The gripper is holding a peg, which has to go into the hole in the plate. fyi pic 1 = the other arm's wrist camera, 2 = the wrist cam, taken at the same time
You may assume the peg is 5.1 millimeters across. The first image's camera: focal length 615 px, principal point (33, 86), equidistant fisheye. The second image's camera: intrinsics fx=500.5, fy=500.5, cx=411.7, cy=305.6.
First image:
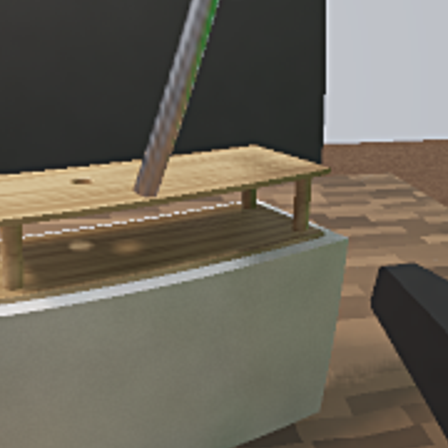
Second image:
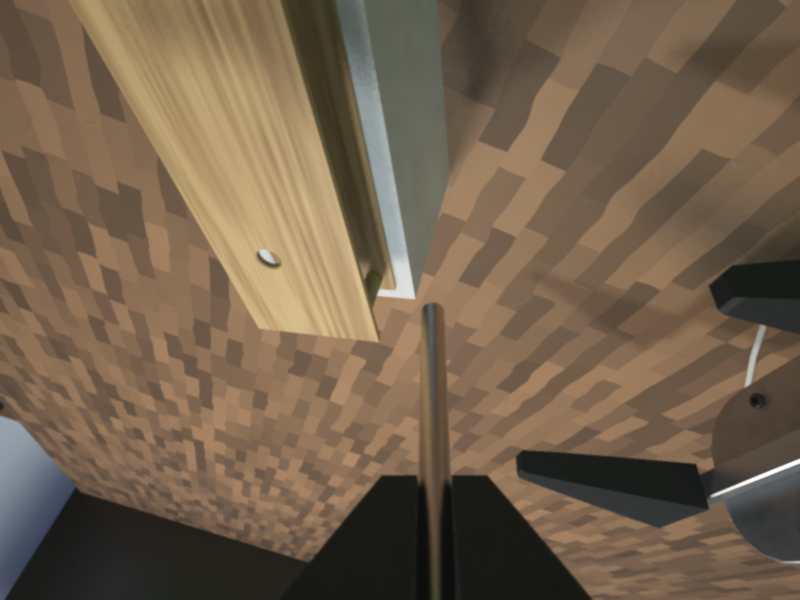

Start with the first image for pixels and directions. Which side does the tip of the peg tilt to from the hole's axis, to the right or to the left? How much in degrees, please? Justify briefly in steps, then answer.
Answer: Tip at (144, 192)
30 mm back along its center line: (190, 49)
If it were straight, that would be at (145, 42)
The difference has a component of 43.8 px to the right
At about 5.17 px/mm, that's 43.8 / 5.17 = 8.5 mm
Its rear end leans asin(8.5 / 30) = 16° that way, so its tip points to the left
=> 16 degrees left

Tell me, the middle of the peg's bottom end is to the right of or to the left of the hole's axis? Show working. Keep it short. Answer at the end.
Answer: Tip at (144, 192), hole at (81, 181)
Gap along the axis ≈ 8.5 mm
Pushed straight in, it lands at (144, 232)
Its miss has a component of 61.4 px to the right
Scale that way ≈ 4.24 px/mm
Offset = 61.4 / 4.24 = 14.5 mm
=> Right

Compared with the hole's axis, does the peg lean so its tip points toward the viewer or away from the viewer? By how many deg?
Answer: 6 degrees away

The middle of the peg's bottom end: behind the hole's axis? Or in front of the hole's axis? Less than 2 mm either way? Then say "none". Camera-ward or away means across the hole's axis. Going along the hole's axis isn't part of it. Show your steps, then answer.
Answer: The first image: tip at (144, 192), hole at (81, 181)
The second image: tip at (432, 311), hole at (268, 259)
Let g be the gap along the axis, d the offset away from the first image's camera, and s the offset to the right in the first image
s ≈ 14.5 mm
In the first image it looks -2.6 mm out along the axis: 0.96 g + 0.27 d - 0.01 s = -2.6
In the second image it looks 35.4 mm across the axis (right is positive): -0.97 d - 0.23 s = 35.4
Solving: g = 8.7 mm, d = -39.9 mm
=> In front
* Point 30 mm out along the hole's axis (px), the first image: (80, 68)
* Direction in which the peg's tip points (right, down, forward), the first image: [-0.24, 0.94, 0.25]
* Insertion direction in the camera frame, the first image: [0.03, 0.99, 0.11]
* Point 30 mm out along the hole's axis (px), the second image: (211, 362)
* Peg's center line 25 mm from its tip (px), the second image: (433, 398)
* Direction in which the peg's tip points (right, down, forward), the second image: [0.03, -0.61, 0.79]
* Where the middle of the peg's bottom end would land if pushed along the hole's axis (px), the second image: (439, 283)

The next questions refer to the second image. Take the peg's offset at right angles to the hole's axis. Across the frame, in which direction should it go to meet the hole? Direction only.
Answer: left
